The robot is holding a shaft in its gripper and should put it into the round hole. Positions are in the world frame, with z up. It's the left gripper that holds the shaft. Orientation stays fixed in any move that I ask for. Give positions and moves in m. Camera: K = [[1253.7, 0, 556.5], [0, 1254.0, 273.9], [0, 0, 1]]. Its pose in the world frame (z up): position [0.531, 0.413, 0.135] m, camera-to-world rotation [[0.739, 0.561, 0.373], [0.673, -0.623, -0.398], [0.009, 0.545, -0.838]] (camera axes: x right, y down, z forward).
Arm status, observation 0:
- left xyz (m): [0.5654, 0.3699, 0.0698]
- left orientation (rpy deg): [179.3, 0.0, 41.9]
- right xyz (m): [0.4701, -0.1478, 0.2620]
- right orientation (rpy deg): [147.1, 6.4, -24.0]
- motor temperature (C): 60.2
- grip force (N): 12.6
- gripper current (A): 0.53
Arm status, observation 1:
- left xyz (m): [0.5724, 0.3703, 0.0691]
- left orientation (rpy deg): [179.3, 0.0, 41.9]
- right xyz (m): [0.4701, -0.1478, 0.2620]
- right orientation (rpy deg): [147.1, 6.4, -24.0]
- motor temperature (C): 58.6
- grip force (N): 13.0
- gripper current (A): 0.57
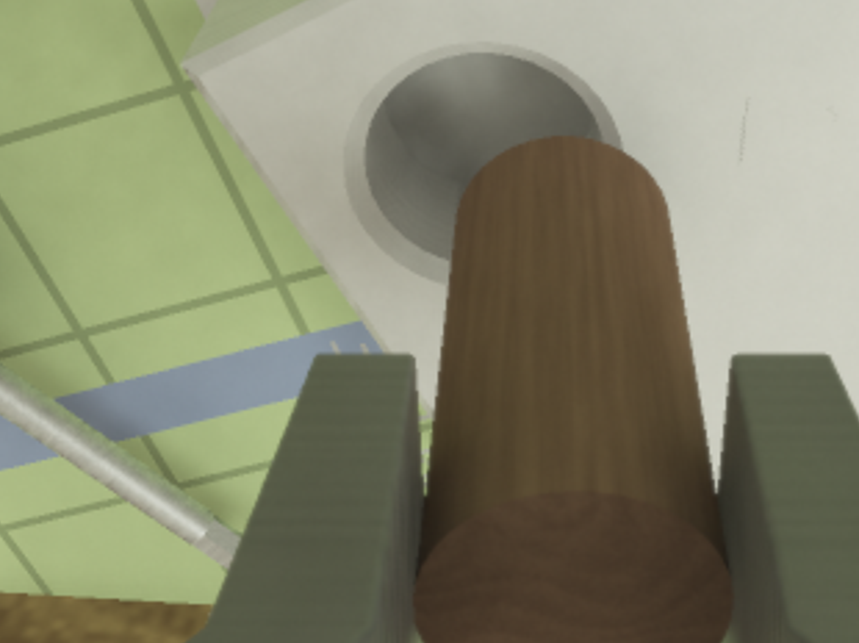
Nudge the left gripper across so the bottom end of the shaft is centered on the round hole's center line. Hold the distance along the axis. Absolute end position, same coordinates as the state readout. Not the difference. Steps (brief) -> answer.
Now at [0.5724, 0.3703, 0.0691]
Move by [-0.0076, -0.0032, 0.0000]
x: 0.5724 - 0.0076 = 0.5648
y: 0.3703 - 0.0032 = 0.3671
z: 0.0691 + 0.0000 = 0.0691
So: [0.5648, 0.3671, 0.0691]

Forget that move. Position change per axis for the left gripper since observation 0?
[0.0070, 0.0004, -0.0007]
